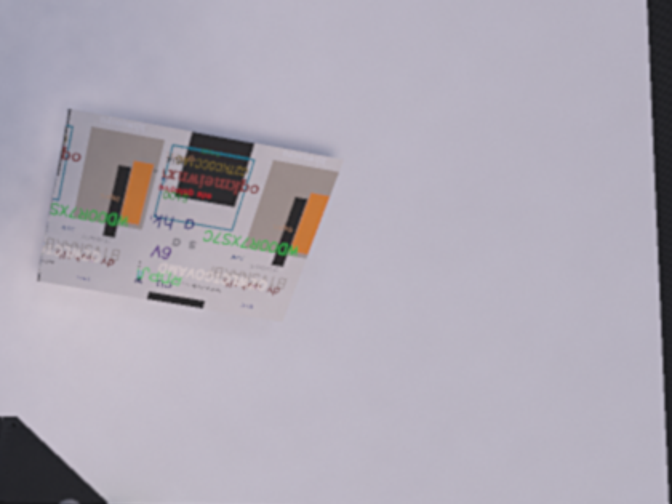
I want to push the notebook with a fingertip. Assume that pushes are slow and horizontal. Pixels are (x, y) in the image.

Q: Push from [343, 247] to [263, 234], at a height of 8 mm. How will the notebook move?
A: It slides along with almost no turn.
